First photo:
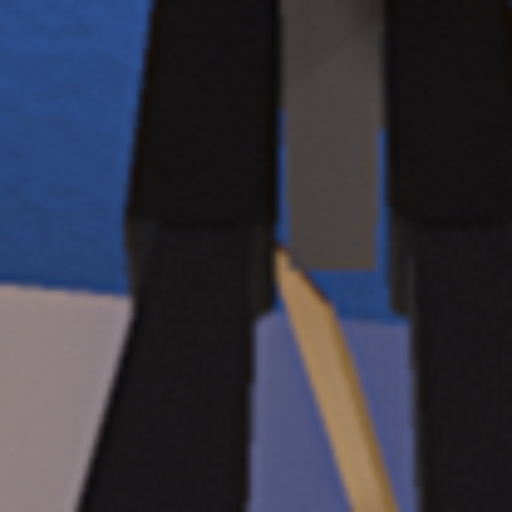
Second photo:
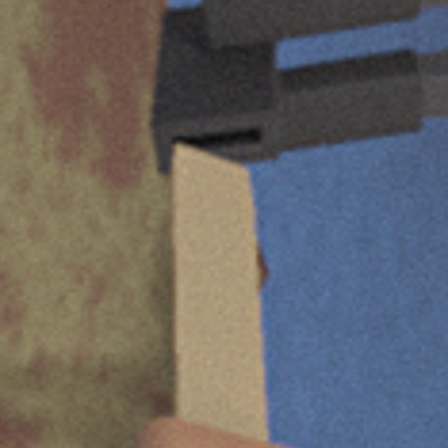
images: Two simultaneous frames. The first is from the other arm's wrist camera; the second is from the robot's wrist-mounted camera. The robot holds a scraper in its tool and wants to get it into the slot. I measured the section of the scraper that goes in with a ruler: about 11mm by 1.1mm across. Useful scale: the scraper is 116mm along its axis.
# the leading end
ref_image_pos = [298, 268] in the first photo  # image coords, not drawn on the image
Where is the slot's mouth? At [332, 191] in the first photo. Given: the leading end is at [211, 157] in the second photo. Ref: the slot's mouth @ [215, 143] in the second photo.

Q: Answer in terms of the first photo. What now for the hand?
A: Tilt the scraper's tail end 11 degrees left, pivoting on its leading end. Turn it 31 degrees counterclockwise, as seen from its tail end. Shift the scraper 3.0 mm right. Then push it straight in.
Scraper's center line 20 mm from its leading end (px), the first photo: [341, 404]
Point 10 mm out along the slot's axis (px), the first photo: [332, 267]
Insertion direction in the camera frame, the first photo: [0.00, -0.74, -0.67]
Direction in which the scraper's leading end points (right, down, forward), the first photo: [-0.19, -0.74, -0.64]
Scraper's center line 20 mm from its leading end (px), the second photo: [215, 265]
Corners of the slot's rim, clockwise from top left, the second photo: [170, 140], [258, 129], [260, 145], [173, 156]
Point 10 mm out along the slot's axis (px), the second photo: [213, 179]
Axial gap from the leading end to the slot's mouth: 10.0 mm
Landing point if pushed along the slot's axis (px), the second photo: [212, 121]
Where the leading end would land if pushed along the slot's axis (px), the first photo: [296, 191]

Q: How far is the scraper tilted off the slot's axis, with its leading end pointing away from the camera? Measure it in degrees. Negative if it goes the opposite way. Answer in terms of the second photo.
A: -11
